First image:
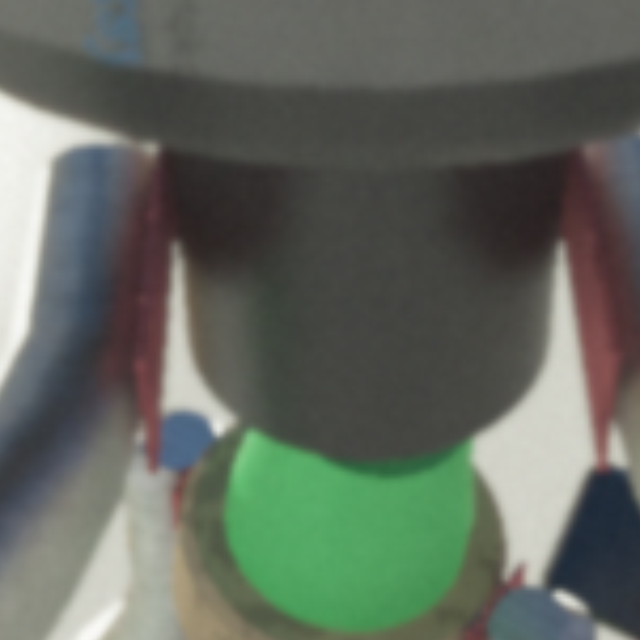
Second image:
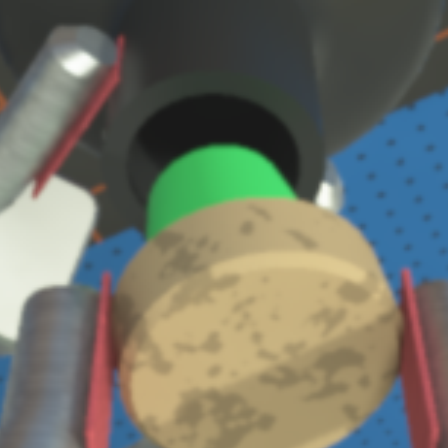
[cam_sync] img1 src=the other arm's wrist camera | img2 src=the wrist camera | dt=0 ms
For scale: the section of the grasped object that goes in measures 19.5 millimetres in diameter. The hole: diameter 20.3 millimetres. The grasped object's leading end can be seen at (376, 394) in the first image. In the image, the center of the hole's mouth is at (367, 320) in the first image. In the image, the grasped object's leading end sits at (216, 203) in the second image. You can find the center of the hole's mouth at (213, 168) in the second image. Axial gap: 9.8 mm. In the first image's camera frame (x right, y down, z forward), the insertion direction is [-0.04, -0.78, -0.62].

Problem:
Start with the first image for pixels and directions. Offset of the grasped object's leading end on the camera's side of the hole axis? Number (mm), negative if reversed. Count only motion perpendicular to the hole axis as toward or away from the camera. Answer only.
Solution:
-1.8

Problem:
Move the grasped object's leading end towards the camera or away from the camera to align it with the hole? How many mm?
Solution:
towards, 1.8 mm

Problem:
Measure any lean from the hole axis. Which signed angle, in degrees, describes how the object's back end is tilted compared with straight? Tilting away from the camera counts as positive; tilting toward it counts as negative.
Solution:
+5°

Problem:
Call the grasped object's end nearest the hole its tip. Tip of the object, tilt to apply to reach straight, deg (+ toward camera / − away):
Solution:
-5°

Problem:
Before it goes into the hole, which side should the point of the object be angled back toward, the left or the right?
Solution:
It should be angled back toward the left.

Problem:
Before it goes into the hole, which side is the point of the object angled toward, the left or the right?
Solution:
It's angled toward the right.
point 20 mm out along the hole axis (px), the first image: (367, 500)
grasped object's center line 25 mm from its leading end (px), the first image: (333, 572)
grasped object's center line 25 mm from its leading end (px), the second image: (260, 354)
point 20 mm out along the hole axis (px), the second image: (212, 275)
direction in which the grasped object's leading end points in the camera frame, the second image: [-0.16, -0.60, 0.79]
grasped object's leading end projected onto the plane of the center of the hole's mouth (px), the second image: (216, 154)
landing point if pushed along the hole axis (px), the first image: (376, 302)
